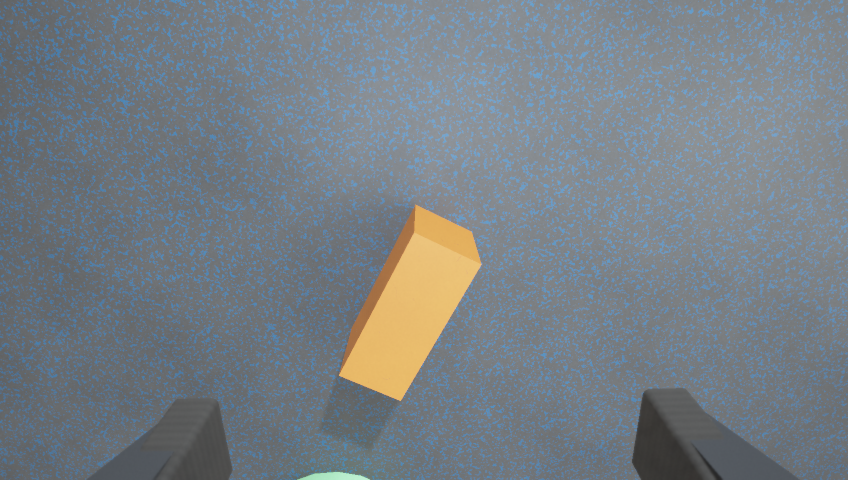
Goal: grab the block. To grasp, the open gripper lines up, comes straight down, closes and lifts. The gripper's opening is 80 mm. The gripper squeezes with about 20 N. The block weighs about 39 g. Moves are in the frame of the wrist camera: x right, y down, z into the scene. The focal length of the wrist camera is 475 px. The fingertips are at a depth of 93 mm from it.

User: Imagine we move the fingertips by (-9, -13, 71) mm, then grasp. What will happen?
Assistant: It's held firmly, and lifts cleanly.
